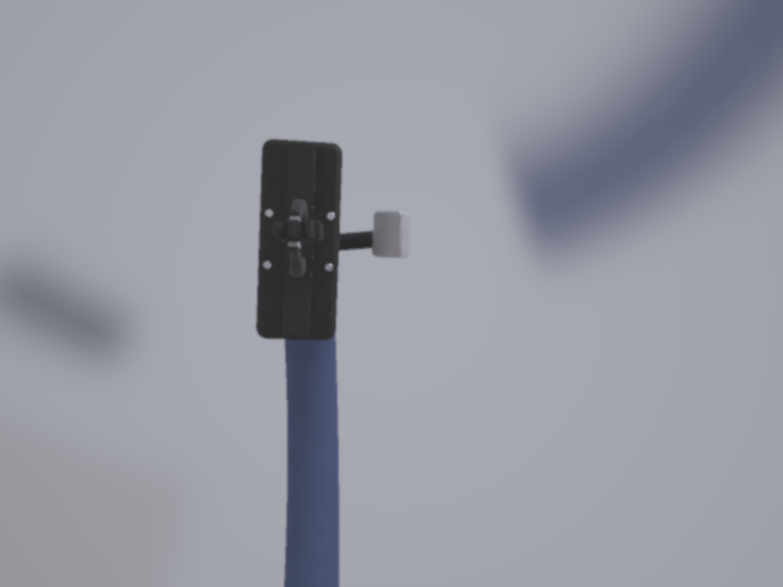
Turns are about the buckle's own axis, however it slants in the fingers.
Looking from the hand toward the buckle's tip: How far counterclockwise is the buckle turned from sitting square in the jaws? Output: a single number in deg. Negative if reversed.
-4
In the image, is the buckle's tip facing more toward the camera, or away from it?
toward
